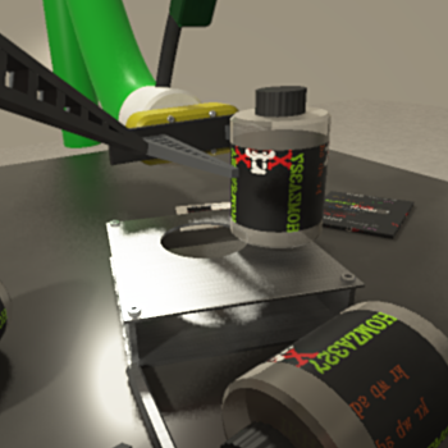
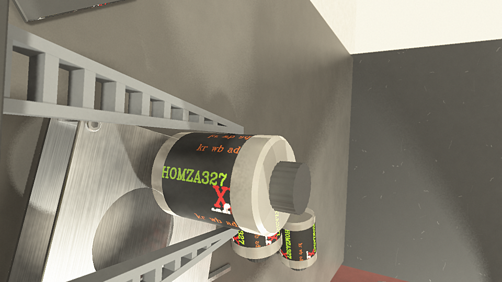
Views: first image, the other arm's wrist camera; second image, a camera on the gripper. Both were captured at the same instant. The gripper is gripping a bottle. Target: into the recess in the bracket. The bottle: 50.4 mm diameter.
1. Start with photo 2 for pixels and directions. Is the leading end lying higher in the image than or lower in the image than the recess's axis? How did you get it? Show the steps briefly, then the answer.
Leading end at (181, 172), recess at (138, 235)
Gap along the axis ≈ 7.0 mm
Pushed straight in, it lands at (173, 171)
Its miss has a component of 69.4 px toward the top of the picture
Scale that way ≈ 1.75 px/mm
Offset = 69.4 / 1.75 = 39.7 mm
=> Higher
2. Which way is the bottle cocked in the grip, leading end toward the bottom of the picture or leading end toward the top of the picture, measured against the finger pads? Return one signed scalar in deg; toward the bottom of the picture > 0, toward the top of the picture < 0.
0
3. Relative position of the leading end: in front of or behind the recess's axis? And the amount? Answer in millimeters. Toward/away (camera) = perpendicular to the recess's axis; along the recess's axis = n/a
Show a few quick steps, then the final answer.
Photo 2: leading end at (181, 172), recess at (138, 235)
Photo 1: leading end at (274, 230), recess at (203, 238)
Let g be the gap along the axis, d the offset away from photo 2's camera, and s the offset downward in photo 2
s ≈ -39.6 mm
In photo 2 it looks 9.4 mm out along the axis: 0.68 g + 0.72 d + 0.12 s = 9.4
In photo 1 it looks 3.3 mm out along the axis: 0.91 g - 0.41 d - 0.05 s = 3.3
Solving: g = 7.2 mm, d = 12.8 mm
=> Behind, 12.8 mm
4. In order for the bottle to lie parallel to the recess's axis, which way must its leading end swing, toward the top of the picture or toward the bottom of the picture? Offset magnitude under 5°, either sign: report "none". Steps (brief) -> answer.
Leading end at (181, 172)
50 mm back along its center line: (252, 182)
If it were straight, that would be at (252, 182)
The difference has a component of 0.0 px toward the top of the picture
At about 1.89 px/mm, that's 0.0 / 1.89 = 0.0 mm
Its back end leans asin(0.0 / 50) = 0° that way
=> none
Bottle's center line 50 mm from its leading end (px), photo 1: (278, 144)
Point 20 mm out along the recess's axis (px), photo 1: (202, 207)
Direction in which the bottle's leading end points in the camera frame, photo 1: [0.07, 0.91, 0.41]
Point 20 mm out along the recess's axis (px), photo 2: (164, 243)
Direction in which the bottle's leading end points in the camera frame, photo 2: [-0.87, -0.04, 0.50]
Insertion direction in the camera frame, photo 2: [-0.87, -0.04, 0.50]
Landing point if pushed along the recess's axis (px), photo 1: (274, 242)
